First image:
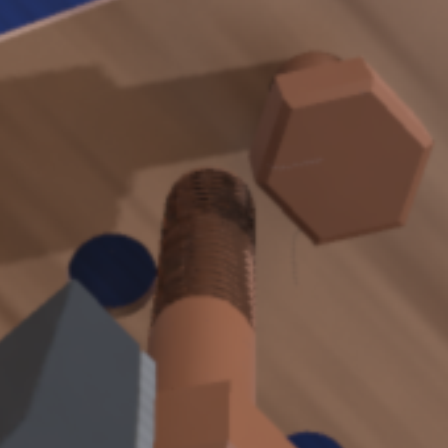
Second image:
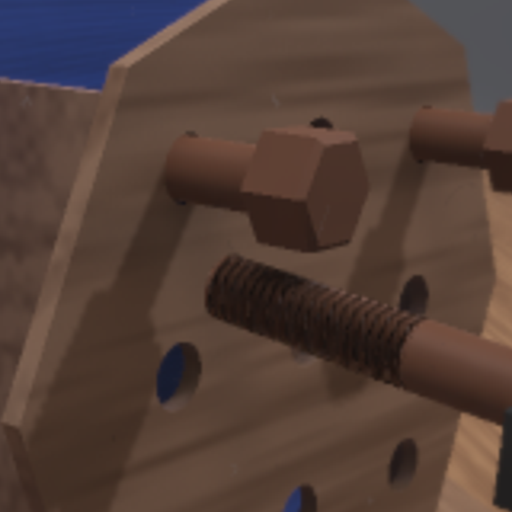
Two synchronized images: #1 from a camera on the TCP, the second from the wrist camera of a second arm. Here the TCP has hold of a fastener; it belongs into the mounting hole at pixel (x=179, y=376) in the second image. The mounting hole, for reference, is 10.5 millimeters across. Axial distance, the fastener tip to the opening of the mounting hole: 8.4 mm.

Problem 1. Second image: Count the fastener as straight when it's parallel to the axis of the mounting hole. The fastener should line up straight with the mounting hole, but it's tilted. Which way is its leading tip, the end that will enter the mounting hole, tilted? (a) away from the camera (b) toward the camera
b
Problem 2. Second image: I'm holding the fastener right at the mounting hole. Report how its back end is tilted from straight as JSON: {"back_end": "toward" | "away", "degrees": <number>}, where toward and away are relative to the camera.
{"back_end": "away", "degrees": 2}
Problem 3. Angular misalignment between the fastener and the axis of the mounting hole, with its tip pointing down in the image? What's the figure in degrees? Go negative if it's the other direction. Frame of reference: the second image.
-6
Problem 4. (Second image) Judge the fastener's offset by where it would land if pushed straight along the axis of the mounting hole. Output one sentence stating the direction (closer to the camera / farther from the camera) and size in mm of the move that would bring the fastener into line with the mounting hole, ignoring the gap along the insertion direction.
Move it 5.8 mm farther from the camera.
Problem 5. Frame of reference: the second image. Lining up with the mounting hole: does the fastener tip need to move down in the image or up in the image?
down
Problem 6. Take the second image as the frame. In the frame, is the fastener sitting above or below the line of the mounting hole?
Above
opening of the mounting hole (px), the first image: (112, 276)
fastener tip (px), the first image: (210, 206)
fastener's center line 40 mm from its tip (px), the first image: (199, 385)
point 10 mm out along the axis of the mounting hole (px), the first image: (112, 309)
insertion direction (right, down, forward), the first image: [-0.02, -0.20, 0.98]
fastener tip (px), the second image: (224, 286)
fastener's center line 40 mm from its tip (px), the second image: (471, 374)
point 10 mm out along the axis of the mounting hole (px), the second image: (232, 391)
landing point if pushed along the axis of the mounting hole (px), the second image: (179, 276)
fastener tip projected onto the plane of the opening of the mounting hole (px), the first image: (206, 183)
